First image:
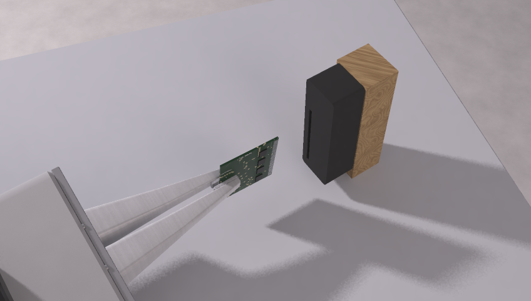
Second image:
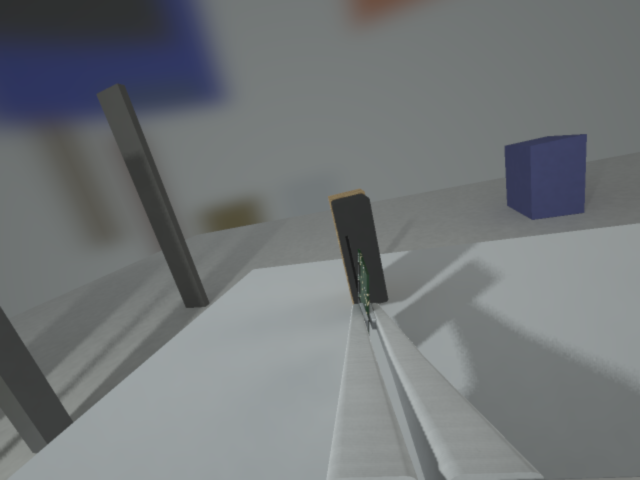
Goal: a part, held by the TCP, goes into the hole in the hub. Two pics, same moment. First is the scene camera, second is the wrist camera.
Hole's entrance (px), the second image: (353, 268)
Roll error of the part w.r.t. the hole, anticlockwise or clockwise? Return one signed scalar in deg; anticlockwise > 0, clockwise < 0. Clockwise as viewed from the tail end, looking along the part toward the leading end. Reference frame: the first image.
-10
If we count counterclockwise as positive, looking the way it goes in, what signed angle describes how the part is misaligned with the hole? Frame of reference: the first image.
-10°
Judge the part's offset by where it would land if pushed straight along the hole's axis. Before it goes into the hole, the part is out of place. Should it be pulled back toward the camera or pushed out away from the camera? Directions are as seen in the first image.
Pulled back
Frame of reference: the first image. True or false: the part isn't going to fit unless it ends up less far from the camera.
True
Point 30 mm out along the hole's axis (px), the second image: (358, 282)
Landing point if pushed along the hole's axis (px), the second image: (353, 270)
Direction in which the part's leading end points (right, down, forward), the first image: [0.85, -0.43, 0.31]
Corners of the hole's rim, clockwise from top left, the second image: (345, 236), (348, 236), (361, 298), (359, 298)
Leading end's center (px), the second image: (359, 285)
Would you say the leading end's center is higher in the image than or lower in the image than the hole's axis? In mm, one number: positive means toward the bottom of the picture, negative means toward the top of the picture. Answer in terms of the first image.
0.7
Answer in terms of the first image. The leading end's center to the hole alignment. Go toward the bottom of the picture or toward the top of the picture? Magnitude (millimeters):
0.7 mm up
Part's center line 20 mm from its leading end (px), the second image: (362, 298)
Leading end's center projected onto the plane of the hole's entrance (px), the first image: (308, 137)
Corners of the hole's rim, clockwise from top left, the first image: (309, 109), (311, 111), (308, 159), (306, 157)
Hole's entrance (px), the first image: (308, 136)
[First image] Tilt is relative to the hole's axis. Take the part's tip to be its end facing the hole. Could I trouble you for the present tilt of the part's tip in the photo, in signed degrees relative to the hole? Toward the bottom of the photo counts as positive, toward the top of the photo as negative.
+2°
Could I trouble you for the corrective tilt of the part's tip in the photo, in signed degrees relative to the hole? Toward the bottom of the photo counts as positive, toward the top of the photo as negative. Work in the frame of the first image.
-2°
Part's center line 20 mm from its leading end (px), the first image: (252, 167)
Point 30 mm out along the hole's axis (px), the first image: (277, 153)
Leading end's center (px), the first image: (274, 156)
